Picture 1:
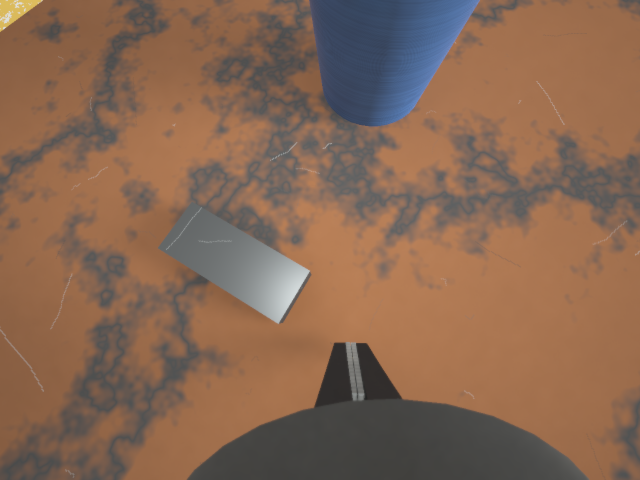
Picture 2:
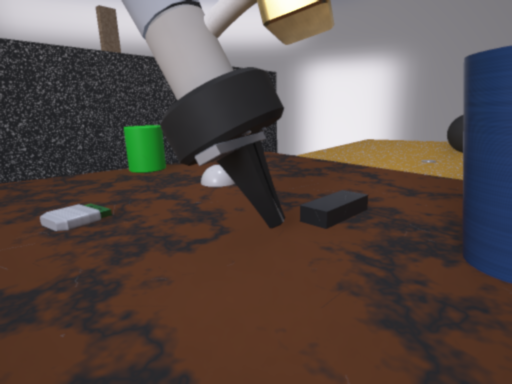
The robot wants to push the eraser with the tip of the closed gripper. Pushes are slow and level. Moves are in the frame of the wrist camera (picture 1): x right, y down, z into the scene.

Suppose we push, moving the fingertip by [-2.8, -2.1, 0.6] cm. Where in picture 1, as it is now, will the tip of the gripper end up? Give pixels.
[279, 295]

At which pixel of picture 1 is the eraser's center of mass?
[237, 262]

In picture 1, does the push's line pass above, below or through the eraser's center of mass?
Through it

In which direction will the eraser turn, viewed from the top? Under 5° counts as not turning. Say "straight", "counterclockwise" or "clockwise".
straight
